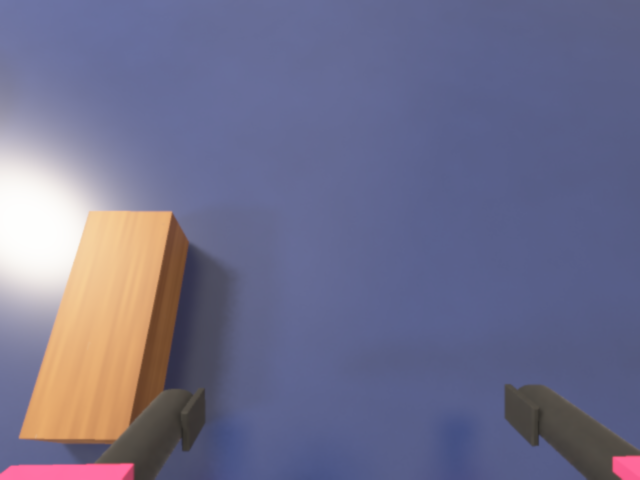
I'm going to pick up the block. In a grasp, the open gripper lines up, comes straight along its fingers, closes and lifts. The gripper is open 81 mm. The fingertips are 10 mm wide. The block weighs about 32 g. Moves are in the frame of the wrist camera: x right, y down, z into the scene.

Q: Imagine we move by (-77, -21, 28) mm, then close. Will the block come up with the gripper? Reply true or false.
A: true
